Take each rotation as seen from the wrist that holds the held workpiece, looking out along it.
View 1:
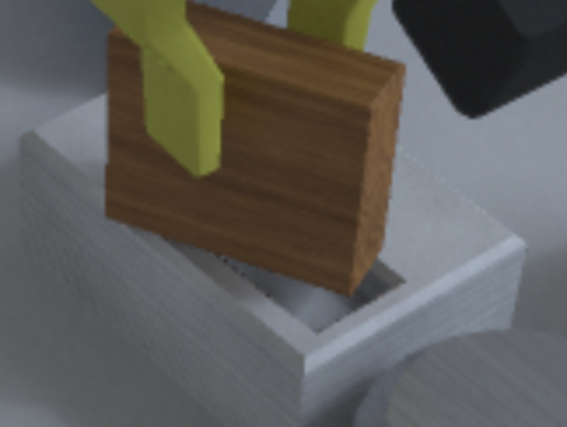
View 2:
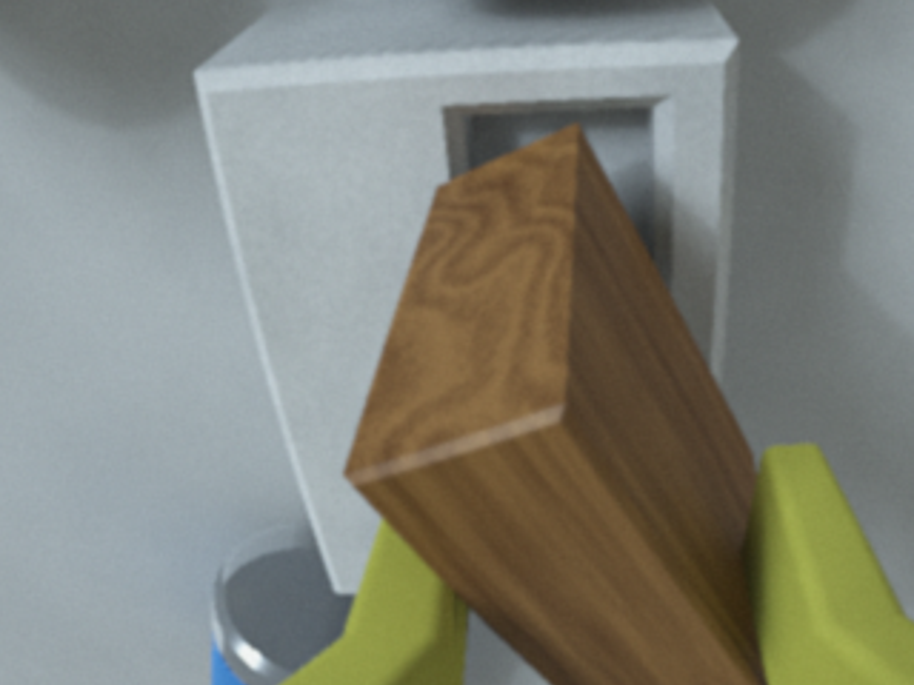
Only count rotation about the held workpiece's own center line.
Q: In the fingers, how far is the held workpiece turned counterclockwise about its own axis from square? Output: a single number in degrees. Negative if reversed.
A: 28

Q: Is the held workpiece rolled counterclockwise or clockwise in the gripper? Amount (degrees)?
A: Counterclockwise, 28°
